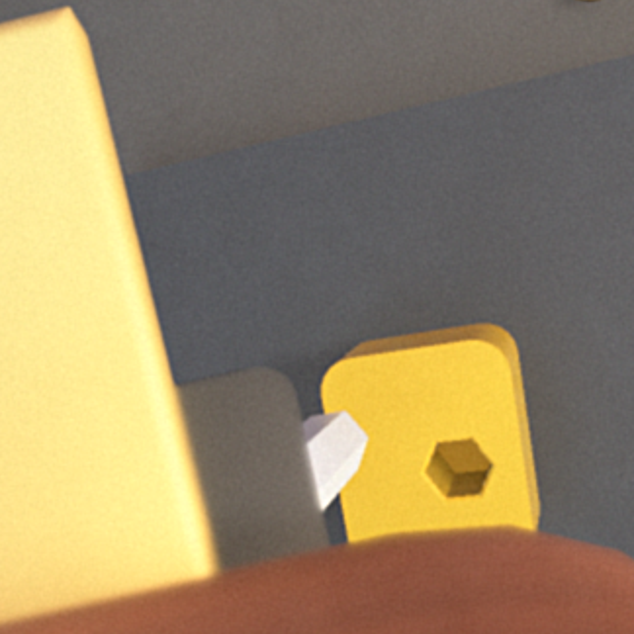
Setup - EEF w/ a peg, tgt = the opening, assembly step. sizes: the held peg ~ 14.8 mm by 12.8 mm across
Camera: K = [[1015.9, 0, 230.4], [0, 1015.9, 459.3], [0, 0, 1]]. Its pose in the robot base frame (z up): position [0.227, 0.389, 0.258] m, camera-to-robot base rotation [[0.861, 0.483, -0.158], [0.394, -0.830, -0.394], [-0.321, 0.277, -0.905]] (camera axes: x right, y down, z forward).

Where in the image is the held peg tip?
(334, 442)
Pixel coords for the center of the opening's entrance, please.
(457, 469)
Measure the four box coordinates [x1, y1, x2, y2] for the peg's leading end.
[303, 410, 367, 473]
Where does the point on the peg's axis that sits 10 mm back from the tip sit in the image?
(323, 453)
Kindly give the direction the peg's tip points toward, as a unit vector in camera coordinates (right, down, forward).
[0.33, -0.24, 0.91]
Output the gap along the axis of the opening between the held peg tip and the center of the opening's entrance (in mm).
15.5
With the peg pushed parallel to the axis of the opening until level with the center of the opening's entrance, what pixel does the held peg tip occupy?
(350, 424)
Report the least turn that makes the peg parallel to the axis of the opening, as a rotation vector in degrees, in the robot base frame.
[2, 1, 0]
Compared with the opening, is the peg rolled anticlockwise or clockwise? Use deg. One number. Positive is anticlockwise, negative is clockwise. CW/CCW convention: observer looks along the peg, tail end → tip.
2.4
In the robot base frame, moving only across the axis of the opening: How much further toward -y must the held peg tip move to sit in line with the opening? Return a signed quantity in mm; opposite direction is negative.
-2.6
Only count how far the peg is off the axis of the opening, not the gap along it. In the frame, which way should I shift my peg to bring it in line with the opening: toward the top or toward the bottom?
bottom
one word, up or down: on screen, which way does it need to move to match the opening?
down
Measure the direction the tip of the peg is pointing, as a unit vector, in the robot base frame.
[0.02, -0.03, -1.00]
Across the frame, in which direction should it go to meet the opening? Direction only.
right
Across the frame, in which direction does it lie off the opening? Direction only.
left
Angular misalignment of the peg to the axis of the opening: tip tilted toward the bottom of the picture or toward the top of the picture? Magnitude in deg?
2.0 deg down
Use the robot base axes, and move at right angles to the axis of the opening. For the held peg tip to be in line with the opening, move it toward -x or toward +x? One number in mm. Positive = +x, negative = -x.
25.6
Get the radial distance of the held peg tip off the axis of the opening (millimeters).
25.8
